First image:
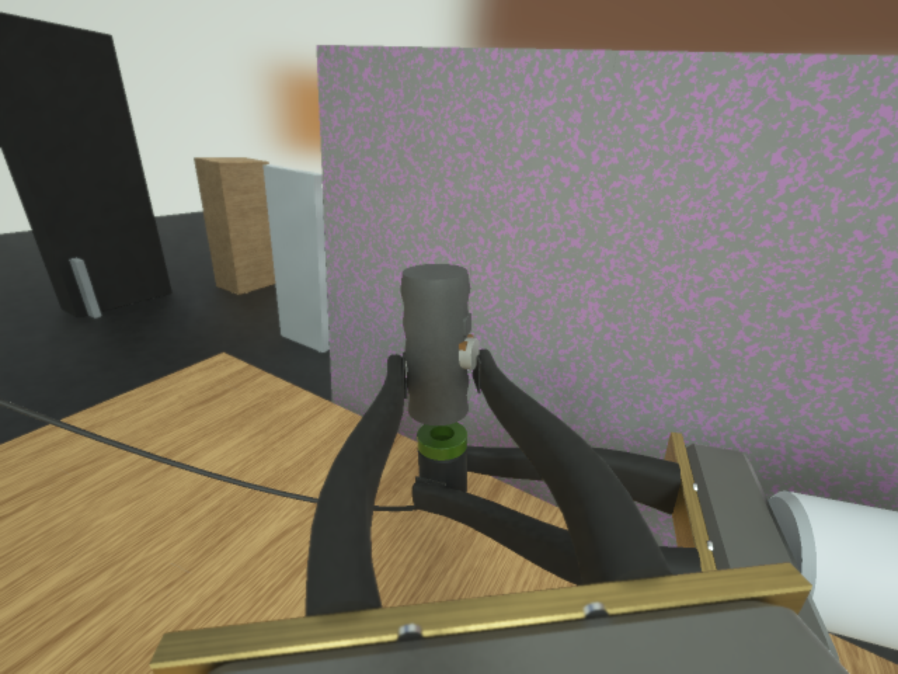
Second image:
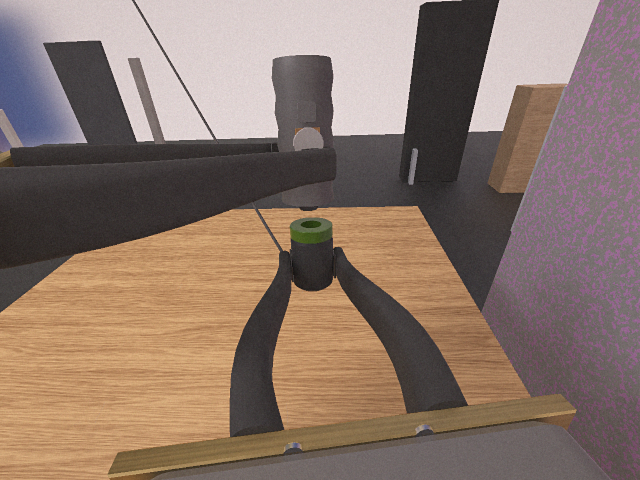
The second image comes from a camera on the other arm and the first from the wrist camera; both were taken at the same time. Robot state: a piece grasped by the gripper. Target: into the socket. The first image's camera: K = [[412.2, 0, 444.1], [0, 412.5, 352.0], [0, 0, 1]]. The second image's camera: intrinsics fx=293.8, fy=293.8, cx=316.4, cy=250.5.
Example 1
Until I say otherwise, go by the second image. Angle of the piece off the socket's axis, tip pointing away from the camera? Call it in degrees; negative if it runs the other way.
0

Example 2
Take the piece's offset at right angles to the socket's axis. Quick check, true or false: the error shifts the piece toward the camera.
False

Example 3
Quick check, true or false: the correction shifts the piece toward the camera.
True

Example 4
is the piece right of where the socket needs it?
no

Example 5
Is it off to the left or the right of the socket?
left

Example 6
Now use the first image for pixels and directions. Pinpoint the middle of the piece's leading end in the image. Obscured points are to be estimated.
(438, 417)

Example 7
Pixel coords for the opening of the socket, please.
(442, 433)

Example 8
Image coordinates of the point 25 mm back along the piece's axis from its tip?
(437, 372)

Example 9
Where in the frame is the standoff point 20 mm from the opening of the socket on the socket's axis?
(441, 398)

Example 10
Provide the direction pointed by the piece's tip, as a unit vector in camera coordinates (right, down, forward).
[0.01, 0.91, 0.42]

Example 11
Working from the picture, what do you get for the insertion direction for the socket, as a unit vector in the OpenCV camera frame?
[0.02, 0.91, 0.42]

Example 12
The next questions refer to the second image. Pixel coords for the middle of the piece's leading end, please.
(308, 208)

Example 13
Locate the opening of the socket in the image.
(311, 224)

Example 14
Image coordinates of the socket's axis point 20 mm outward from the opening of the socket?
(309, 190)

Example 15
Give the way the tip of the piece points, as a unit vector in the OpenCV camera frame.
[0.03, 0.90, 0.44]

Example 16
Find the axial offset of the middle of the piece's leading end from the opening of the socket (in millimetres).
9.5

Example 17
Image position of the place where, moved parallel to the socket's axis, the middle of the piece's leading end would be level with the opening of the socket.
(309, 223)

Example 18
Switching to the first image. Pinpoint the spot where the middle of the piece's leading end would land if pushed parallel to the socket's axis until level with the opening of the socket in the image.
(439, 433)
